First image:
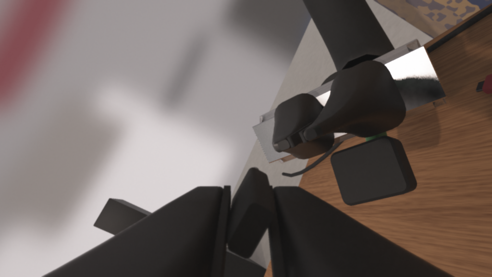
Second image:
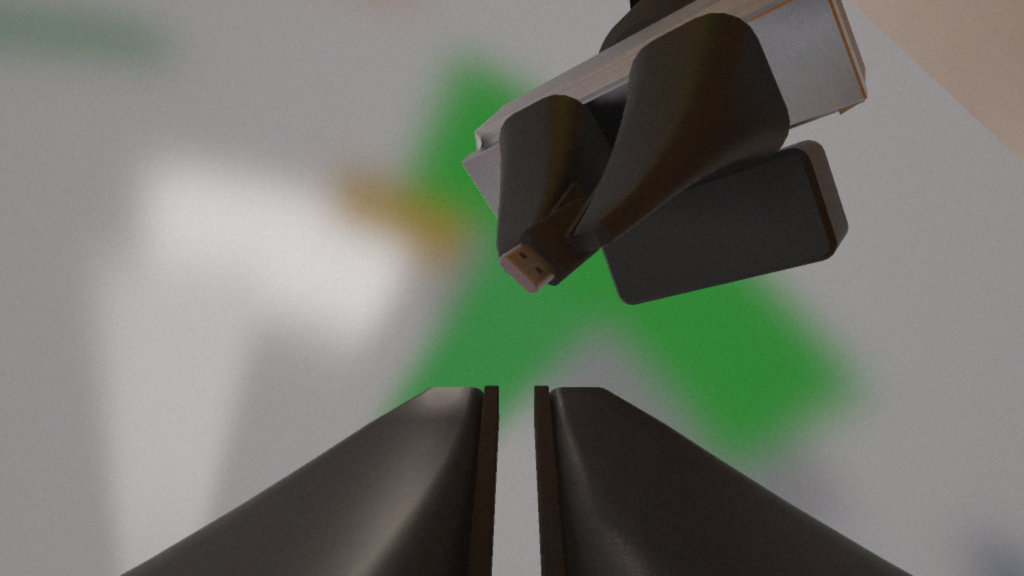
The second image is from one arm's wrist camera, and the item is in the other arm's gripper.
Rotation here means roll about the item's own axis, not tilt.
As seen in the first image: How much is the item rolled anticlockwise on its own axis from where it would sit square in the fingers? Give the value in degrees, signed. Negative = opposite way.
-28
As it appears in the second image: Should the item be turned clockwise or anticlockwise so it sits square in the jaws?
clockwise
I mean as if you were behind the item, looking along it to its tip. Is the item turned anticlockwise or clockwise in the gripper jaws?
clockwise
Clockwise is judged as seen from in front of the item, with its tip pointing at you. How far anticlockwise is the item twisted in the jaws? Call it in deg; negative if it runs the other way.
28
